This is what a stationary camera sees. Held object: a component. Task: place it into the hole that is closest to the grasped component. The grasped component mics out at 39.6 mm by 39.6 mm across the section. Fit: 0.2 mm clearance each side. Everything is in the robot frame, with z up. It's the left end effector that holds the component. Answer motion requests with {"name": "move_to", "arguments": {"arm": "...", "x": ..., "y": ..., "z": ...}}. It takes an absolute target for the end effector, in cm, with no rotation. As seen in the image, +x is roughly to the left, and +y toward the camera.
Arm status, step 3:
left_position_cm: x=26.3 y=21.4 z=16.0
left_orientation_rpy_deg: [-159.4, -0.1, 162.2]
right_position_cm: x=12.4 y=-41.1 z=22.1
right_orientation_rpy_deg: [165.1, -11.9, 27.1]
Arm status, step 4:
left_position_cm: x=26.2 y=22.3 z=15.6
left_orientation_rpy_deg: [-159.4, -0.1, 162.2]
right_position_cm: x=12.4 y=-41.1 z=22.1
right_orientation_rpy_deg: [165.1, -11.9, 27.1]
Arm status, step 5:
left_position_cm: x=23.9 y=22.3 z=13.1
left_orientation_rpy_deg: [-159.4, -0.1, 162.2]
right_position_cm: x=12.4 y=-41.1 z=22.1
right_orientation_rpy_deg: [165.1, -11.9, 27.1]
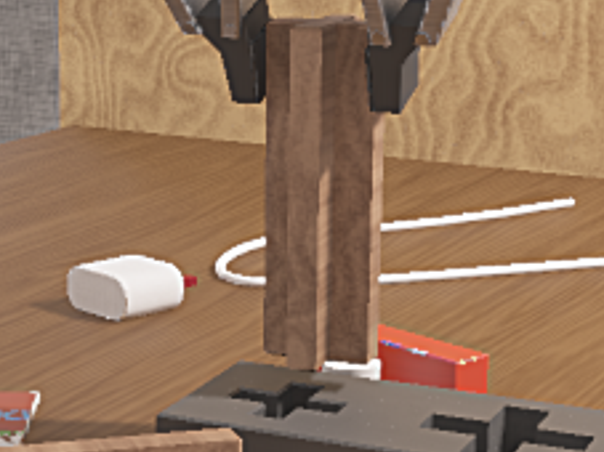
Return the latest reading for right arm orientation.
[165.1, -11.9, 27.1]
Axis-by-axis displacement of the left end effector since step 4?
x=-2.3 y=0.0 z=-2.5
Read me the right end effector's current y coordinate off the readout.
-41.1
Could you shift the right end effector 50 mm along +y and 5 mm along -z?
{"name": "move_to", "arguments": {"arm": "right", "x": 12.4, "y": -36.1, "z": 21.6}}
